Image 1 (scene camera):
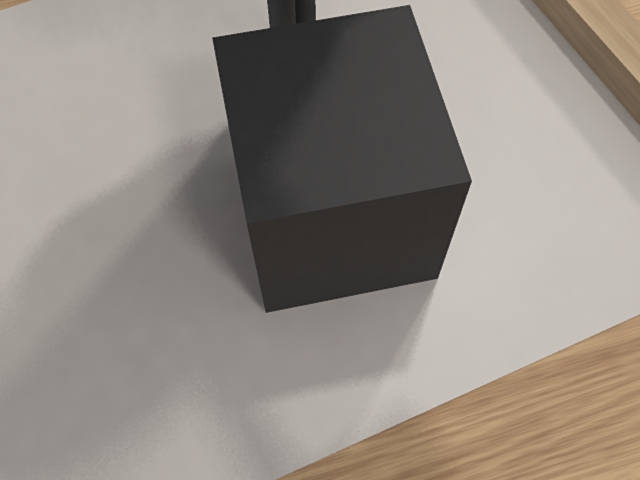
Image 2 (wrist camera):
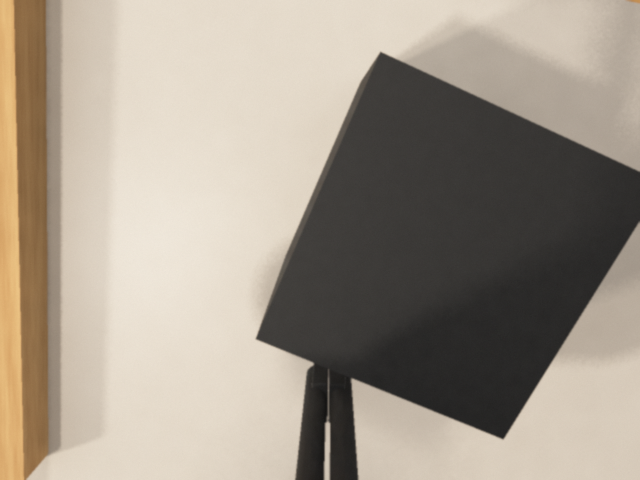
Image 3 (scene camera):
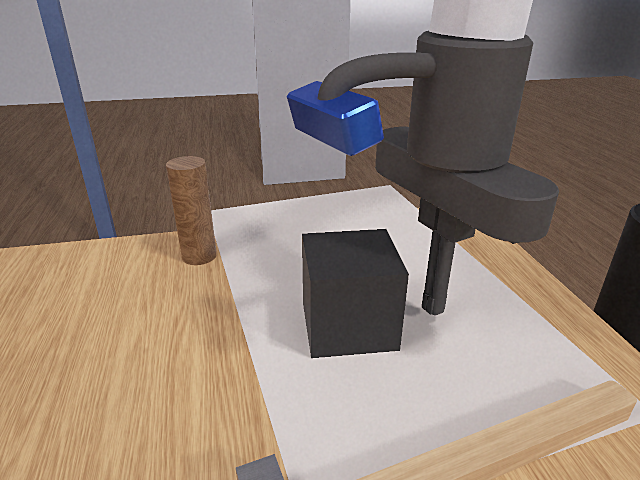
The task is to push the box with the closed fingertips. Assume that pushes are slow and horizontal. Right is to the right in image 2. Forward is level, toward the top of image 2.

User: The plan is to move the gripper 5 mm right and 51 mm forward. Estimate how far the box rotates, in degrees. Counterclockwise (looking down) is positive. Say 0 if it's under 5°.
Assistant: -13

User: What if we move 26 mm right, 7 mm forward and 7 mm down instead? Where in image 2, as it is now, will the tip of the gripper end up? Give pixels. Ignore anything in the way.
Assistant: (394, 355)

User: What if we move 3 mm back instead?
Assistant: (328, 387)
